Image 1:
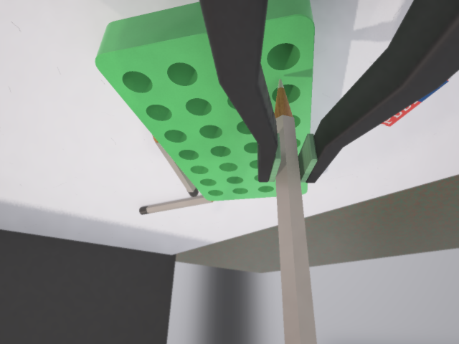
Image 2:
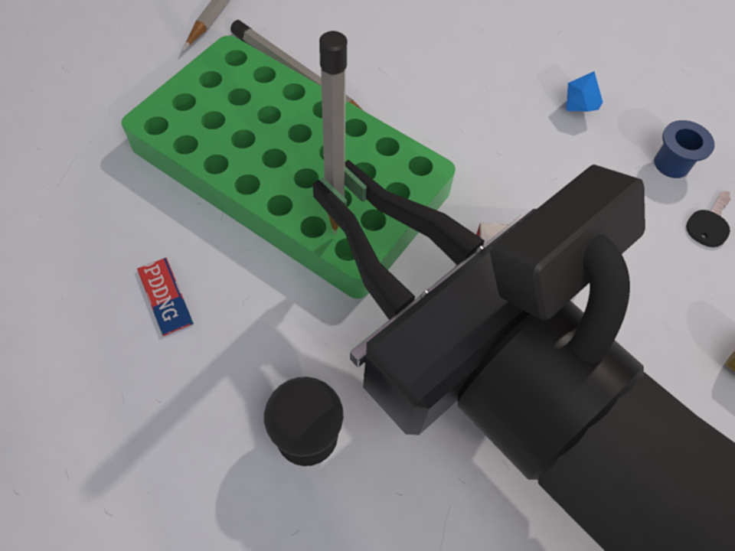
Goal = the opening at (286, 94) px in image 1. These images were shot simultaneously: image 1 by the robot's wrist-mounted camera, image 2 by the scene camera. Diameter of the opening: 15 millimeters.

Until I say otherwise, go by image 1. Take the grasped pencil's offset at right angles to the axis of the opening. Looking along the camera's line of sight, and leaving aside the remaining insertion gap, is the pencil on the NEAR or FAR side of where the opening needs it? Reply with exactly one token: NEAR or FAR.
NEAR
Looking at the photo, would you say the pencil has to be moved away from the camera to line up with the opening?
Yes
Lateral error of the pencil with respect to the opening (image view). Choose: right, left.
Left
